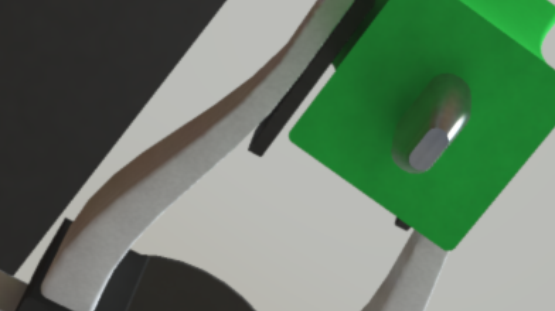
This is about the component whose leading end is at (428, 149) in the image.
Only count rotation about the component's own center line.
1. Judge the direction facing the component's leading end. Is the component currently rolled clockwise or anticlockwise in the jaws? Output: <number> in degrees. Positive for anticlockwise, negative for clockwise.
-6

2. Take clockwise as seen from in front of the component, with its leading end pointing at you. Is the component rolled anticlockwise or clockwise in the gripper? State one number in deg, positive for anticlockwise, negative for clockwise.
-6
